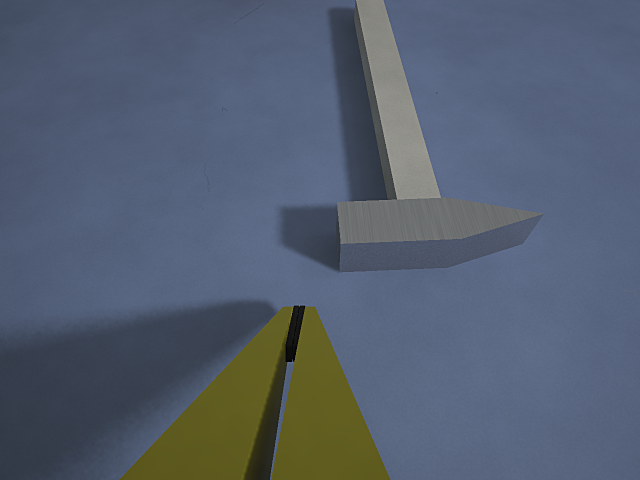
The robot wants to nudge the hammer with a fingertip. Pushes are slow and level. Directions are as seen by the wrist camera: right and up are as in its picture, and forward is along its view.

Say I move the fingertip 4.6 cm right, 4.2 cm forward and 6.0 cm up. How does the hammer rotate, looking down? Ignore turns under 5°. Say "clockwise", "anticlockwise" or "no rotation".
clockwise

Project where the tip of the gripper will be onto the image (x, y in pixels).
[403, 168]

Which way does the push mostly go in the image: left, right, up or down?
up

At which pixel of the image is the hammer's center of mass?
[411, 207]

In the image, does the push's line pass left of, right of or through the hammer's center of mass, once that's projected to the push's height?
Left of it
